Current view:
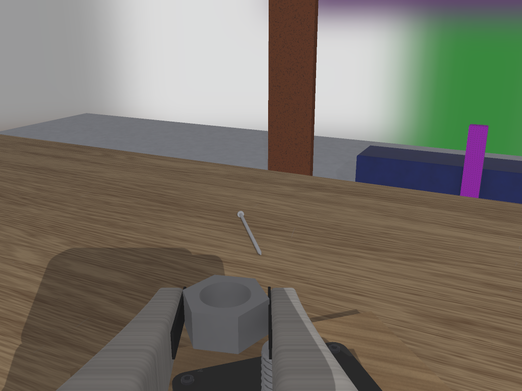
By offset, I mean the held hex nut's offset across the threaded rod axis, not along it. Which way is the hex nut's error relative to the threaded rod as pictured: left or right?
Left
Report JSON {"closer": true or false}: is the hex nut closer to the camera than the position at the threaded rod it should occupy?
{"closer": true}
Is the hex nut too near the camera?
Yes
